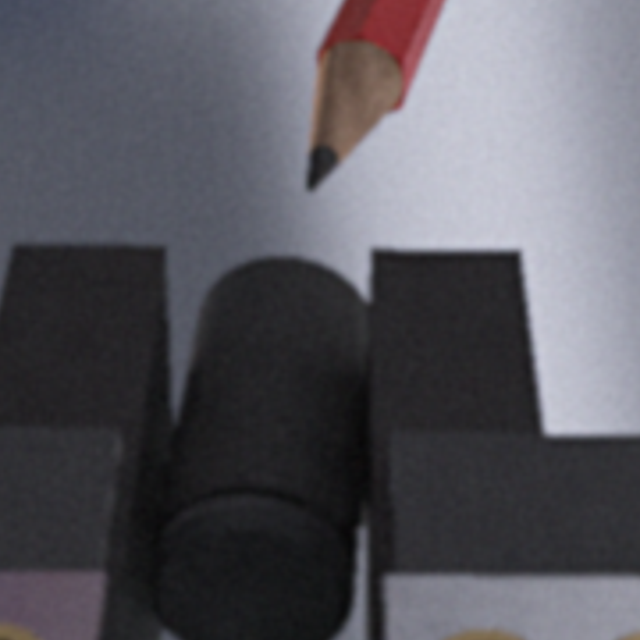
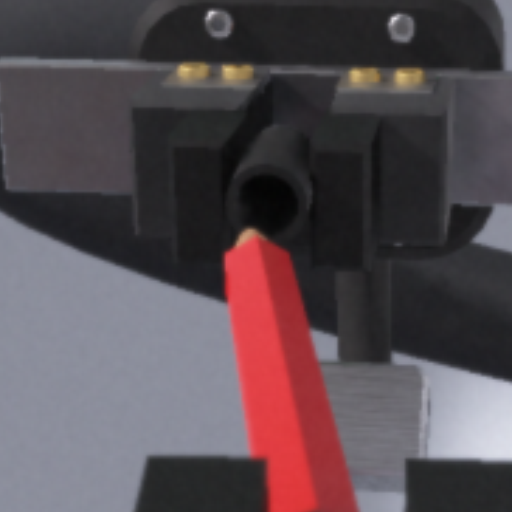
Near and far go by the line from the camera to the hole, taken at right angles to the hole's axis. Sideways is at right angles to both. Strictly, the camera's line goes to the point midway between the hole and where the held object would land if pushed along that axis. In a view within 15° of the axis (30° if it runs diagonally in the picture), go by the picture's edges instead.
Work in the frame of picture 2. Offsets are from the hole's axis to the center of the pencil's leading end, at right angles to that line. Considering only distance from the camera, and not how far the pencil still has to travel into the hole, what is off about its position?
It is too close to the camera
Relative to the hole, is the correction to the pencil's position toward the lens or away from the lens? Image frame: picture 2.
Away from the lens
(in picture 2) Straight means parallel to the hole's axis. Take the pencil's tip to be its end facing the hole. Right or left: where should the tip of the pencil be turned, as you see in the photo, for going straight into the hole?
right
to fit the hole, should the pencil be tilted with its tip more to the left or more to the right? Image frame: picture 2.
right
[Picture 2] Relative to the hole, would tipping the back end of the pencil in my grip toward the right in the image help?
No
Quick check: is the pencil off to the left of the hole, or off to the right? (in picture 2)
It's off to the left.
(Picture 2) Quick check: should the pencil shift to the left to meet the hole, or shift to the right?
It should shift to the right.
